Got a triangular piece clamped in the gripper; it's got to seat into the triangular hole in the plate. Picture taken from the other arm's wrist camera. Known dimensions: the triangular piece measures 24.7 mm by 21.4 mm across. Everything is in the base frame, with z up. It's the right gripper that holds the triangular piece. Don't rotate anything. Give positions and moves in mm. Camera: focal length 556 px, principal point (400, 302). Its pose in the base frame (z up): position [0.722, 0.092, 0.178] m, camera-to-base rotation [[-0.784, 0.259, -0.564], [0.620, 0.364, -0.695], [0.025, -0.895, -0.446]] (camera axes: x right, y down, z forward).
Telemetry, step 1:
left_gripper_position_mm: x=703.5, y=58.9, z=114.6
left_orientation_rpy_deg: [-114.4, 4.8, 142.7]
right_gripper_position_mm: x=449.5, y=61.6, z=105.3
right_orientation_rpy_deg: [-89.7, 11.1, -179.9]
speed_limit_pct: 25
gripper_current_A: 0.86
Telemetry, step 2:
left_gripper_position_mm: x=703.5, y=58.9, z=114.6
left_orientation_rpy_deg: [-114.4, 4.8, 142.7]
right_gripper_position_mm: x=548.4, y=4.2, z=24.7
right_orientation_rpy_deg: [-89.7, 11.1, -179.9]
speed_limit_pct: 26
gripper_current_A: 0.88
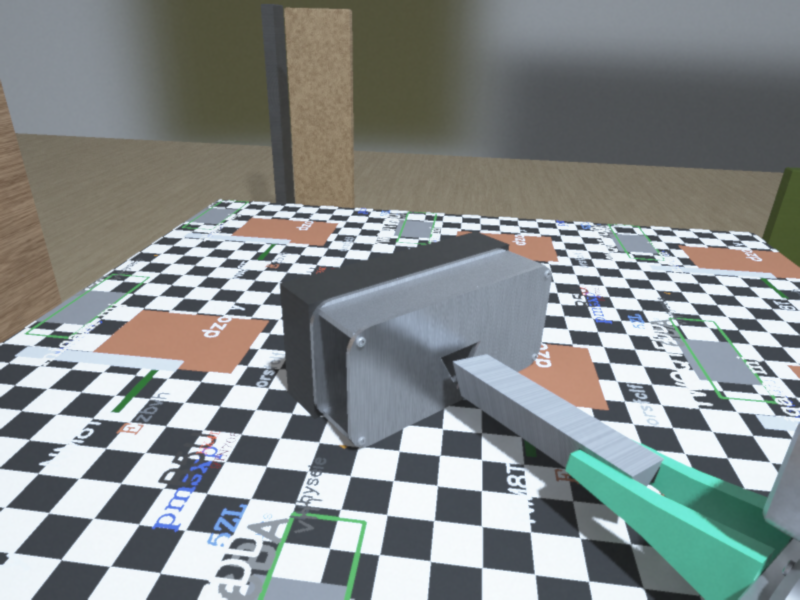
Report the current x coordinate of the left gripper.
703.5 mm
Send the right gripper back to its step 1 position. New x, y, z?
x=449.5, y=61.6, z=105.3
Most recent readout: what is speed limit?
26%
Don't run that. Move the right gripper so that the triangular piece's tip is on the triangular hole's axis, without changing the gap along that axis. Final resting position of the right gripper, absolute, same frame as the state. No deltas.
x=547.0, y=4.2, z=25.1
